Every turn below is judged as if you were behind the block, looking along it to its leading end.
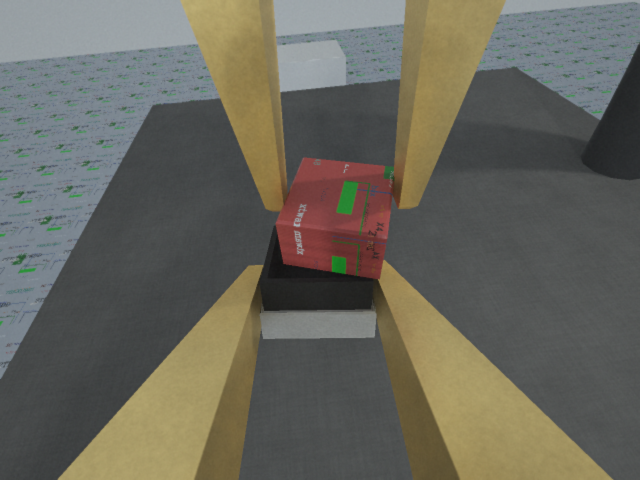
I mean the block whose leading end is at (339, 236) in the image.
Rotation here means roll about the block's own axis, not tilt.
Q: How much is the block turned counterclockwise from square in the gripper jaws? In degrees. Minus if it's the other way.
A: -12
